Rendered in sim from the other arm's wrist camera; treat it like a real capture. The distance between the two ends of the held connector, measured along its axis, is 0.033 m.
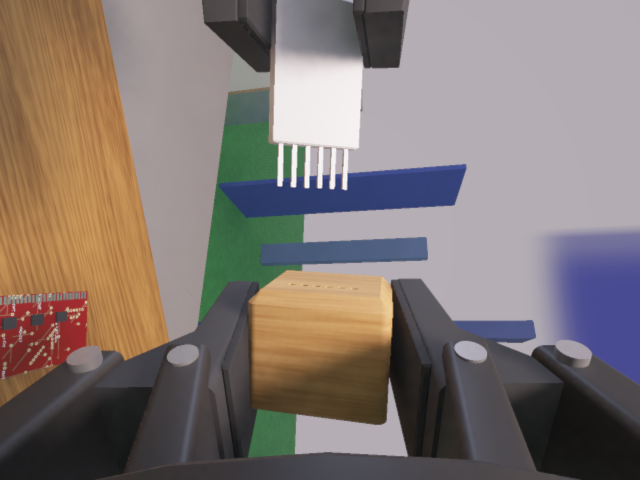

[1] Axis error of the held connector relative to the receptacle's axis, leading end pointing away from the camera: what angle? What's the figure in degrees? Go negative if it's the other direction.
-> 0
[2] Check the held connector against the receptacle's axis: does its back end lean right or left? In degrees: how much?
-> 1 degree right
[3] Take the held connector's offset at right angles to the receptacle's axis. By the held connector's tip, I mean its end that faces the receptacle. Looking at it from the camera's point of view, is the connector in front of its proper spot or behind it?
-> front
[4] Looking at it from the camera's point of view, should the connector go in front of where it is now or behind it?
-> behind
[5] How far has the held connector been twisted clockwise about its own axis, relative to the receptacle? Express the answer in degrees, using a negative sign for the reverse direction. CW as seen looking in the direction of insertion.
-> -31
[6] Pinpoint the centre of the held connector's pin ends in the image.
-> [312, 187]
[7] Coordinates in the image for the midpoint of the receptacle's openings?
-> [323, 286]
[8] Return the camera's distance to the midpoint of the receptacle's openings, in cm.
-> 7.7 cm
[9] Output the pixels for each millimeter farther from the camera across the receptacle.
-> 1.2
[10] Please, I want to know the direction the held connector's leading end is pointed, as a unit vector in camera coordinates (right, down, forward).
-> [-0.04, 0.99, 0.12]
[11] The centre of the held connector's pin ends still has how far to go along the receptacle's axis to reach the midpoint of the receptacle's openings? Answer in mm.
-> 19 mm
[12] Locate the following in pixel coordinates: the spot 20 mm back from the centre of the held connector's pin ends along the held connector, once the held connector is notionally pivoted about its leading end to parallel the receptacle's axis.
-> [315, 75]
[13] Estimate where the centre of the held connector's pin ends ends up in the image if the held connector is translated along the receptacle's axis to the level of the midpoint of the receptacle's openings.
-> [310, 289]
